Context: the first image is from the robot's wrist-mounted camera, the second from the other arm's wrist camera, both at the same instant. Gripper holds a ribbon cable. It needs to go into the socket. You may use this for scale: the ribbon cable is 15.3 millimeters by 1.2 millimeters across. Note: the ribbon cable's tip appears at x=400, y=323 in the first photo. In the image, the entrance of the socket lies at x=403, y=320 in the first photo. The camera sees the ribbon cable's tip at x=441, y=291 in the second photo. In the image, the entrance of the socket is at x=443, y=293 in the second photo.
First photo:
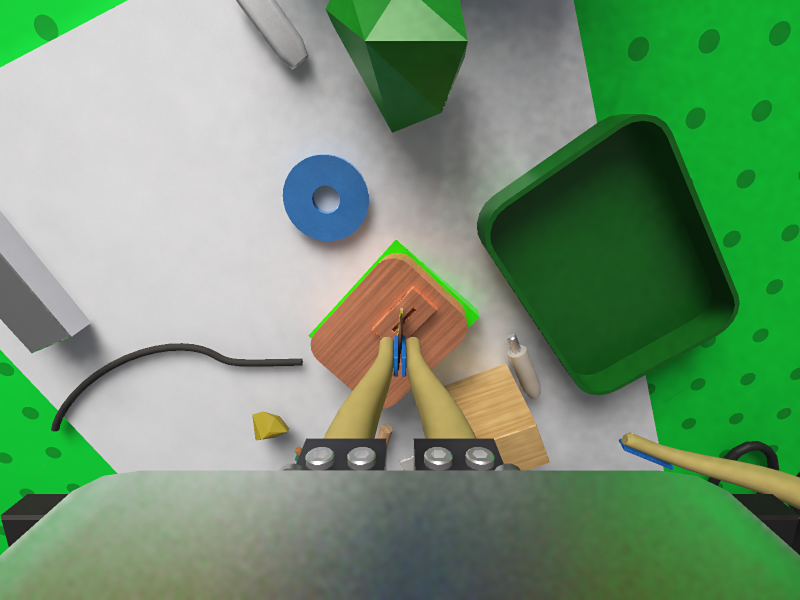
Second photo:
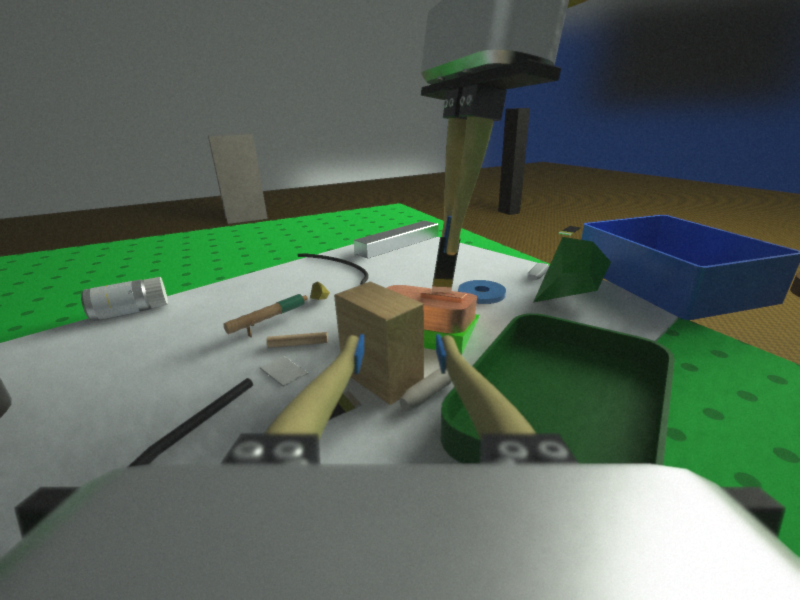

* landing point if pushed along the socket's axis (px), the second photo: x=441, y=292
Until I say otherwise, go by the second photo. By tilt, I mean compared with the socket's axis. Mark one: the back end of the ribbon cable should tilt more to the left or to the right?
left
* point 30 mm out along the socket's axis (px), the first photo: x=395, y=342
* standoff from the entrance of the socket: 0.5 mm
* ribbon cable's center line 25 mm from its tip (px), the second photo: x=446, y=259
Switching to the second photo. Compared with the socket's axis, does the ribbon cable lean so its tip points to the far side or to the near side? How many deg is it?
far side, 5°
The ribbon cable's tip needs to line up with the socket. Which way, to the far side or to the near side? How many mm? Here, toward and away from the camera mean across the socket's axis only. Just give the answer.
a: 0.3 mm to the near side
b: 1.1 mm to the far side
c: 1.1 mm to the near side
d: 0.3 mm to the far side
c
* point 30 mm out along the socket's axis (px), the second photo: x=447, y=252
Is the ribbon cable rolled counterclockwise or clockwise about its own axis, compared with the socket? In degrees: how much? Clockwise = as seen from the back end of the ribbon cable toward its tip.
counterclockwise, 36°
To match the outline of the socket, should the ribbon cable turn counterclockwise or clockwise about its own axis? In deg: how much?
clockwise, 36°
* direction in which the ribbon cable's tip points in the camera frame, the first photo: [0.00, -0.24, 0.97]
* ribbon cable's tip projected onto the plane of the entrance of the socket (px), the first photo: x=400, y=322
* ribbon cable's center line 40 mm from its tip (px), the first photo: x=400, y=352
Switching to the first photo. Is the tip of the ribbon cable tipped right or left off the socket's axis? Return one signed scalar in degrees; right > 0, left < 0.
-6
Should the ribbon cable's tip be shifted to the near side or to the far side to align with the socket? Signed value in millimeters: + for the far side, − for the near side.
-1.9
